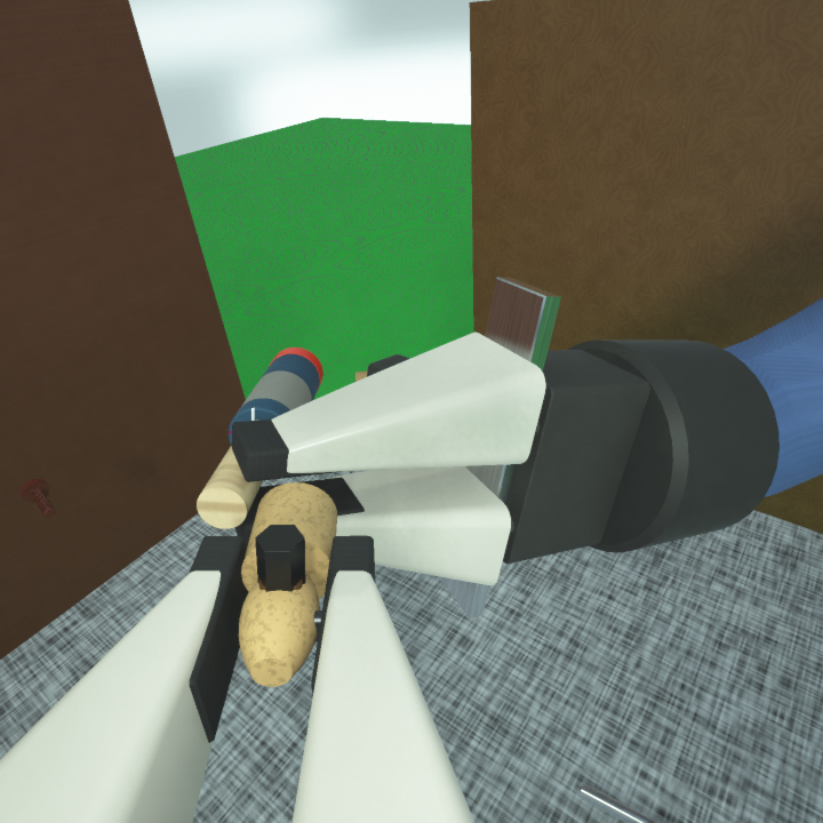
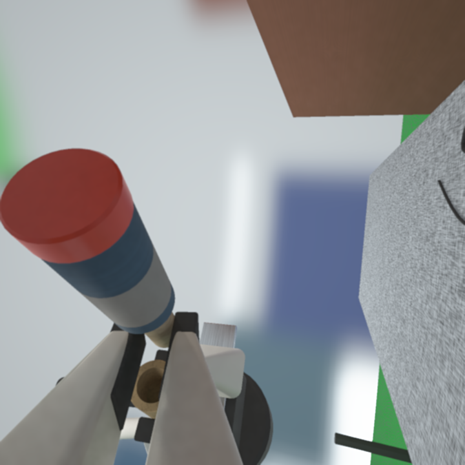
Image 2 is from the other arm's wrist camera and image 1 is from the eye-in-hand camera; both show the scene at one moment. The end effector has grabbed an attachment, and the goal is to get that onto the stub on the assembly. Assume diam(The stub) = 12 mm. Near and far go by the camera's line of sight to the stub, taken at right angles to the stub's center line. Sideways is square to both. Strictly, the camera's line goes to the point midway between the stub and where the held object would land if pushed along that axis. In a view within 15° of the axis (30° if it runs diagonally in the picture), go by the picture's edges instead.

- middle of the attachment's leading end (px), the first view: (297, 514)
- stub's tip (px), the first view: (221, 508)
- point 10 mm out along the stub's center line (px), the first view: (207, 534)
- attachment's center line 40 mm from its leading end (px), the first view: (274, 656)
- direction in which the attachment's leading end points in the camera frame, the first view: [-0.07, -0.44, 0.89]
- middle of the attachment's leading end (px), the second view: (153, 384)
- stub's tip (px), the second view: (166, 332)
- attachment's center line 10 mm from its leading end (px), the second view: (158, 390)
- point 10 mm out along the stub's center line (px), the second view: (170, 338)
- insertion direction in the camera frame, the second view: [-0.02, -0.52, -0.85]
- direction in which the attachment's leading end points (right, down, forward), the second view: [-0.03, -0.61, -0.80]
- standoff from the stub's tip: 3.1 mm
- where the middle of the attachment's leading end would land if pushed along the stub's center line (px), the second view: (151, 383)
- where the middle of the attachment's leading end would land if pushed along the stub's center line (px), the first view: (300, 507)
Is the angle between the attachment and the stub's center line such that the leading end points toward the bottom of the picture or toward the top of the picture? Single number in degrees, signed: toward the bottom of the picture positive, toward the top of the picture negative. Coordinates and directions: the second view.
-6
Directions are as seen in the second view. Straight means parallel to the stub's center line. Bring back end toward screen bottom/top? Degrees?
Toward screen top, 6°
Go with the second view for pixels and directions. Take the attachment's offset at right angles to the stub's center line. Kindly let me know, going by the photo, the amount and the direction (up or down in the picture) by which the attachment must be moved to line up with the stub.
Up, 18.6 mm
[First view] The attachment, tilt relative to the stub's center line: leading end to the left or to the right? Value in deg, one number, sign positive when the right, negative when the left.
-6
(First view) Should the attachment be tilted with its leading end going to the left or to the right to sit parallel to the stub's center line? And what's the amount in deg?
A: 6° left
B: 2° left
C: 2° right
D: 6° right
D
